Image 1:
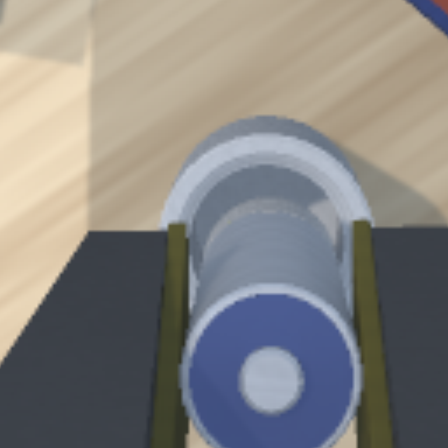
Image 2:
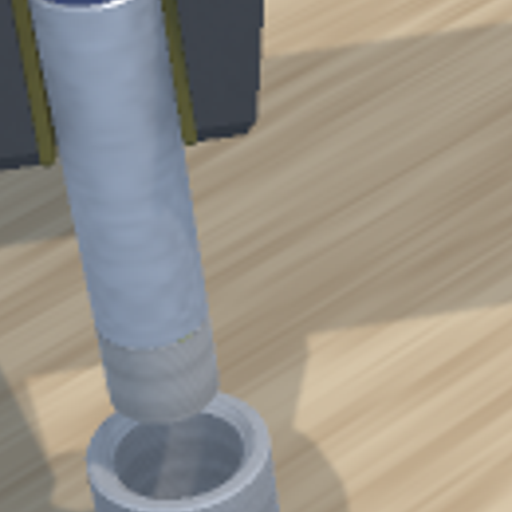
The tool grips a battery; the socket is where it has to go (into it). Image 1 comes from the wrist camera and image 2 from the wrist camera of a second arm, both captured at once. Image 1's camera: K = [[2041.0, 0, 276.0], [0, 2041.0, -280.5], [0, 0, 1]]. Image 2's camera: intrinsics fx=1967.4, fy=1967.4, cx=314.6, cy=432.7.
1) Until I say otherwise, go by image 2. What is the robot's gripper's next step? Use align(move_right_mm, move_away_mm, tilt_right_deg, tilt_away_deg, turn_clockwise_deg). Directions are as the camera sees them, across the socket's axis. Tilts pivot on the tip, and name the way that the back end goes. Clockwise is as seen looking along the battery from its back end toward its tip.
align(0.2, -0.5, 0, 0, 0)
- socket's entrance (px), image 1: (266, 245)
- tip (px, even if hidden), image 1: (269, 264)
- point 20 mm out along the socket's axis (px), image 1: (266, 284)
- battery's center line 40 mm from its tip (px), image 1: (271, 364)
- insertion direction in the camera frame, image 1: [-0.01, 0.11, 0.99]
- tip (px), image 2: (164, 390)
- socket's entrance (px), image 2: (177, 446)
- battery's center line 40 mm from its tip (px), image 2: (98, 17)
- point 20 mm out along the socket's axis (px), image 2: (148, 282)
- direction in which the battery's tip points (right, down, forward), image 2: [0.08, 0.74, 0.67]
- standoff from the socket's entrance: 6.8 mm
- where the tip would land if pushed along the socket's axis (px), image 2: (174, 443)
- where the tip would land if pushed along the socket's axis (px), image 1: (269, 251)

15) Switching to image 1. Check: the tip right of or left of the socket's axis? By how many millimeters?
right, 0.2 mm

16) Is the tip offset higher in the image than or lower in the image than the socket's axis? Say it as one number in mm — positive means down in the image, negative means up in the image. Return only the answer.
0.5
